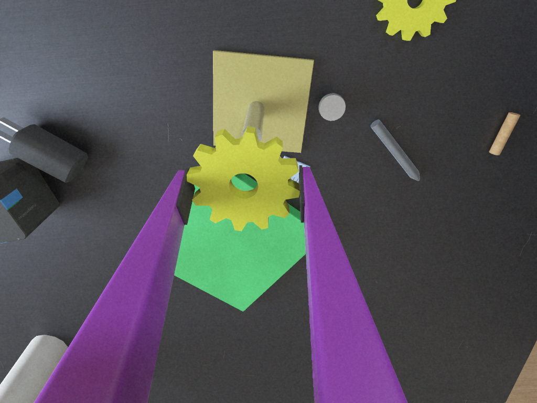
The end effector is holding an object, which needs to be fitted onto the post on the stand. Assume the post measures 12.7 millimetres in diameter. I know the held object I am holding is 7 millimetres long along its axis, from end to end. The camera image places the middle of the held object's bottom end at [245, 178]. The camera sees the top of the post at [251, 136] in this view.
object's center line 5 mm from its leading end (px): [244, 184]
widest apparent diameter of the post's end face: 20 px
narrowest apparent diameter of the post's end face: 19 px
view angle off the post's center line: 20 degrees
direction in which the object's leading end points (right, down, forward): [0.03, -0.54, 0.84]
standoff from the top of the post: 59 mm
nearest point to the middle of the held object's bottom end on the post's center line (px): [244, 179]
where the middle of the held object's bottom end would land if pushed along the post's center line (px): [252, 135]
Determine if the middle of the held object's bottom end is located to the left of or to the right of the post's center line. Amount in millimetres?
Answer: 0 mm
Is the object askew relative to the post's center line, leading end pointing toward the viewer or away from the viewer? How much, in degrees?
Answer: toward, 2 degrees
